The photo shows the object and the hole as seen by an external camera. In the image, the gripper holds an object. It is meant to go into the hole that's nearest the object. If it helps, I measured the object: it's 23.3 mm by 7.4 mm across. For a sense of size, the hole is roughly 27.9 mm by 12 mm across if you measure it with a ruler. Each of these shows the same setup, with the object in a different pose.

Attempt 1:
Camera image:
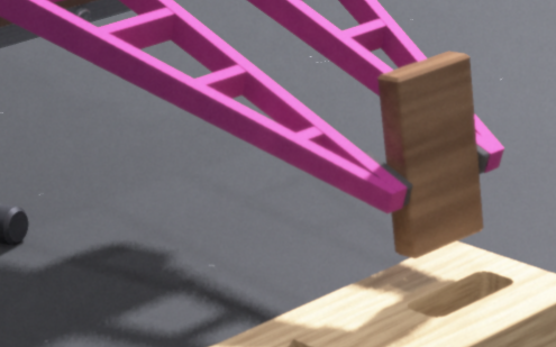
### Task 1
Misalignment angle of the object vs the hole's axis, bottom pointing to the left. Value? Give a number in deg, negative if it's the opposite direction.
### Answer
-2
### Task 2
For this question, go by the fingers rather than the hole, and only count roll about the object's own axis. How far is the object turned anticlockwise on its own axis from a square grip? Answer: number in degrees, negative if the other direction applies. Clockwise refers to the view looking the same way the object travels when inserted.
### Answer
-2
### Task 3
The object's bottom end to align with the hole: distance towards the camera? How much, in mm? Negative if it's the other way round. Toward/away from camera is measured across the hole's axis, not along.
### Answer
5.8
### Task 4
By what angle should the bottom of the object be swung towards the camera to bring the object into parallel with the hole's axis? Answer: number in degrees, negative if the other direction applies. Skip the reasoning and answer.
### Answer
-2
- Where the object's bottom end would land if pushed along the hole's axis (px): (441,284)
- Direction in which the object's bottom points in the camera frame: [0.12, 0.92, 0.37]

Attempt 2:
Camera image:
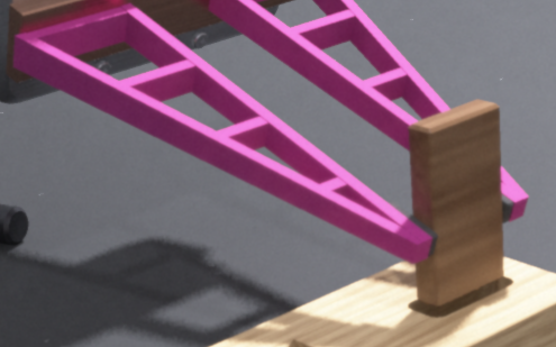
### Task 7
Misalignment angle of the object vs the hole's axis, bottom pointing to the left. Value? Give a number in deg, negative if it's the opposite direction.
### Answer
0
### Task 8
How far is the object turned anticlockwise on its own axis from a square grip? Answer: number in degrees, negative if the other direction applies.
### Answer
0
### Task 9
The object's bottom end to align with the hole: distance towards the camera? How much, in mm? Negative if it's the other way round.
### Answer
0.0
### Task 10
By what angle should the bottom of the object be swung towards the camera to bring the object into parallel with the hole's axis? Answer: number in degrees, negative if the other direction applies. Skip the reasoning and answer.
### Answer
0
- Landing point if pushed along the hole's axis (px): (461,293)
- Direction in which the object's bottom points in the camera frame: [0.08, 0.91, 0.40]

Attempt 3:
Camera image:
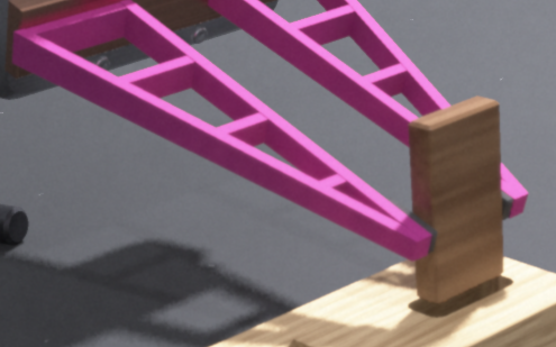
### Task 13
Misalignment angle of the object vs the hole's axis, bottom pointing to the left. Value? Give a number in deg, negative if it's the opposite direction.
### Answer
0
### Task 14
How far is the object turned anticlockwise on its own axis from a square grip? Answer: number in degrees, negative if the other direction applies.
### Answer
0
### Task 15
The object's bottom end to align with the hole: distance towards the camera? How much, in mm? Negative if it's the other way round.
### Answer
0.0
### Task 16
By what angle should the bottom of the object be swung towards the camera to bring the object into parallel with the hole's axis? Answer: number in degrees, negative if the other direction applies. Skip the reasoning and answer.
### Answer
0
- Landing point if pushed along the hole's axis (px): (461,293)
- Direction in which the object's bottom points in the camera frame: [0.08, 0.91, 0.41]
